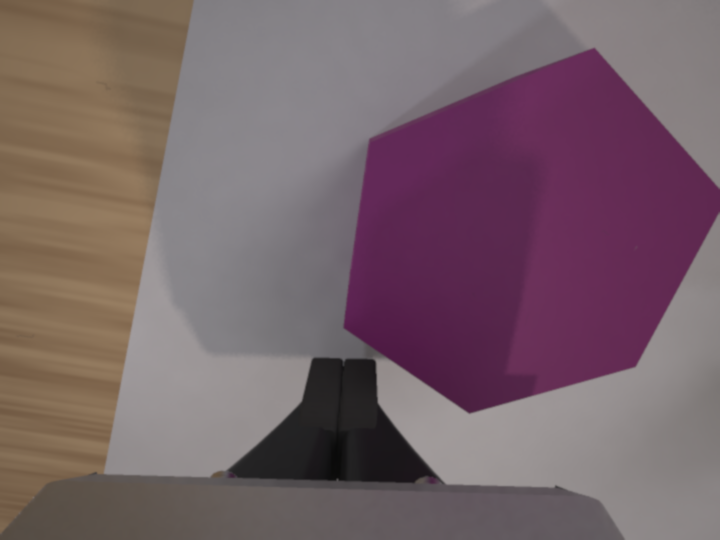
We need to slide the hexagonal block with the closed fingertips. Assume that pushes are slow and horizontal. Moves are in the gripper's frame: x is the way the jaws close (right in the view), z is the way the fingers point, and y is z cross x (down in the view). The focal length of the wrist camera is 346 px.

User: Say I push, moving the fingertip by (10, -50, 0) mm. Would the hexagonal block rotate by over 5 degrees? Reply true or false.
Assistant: true

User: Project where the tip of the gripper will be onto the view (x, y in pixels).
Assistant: (382, 236)

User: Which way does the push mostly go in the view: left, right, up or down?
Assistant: up
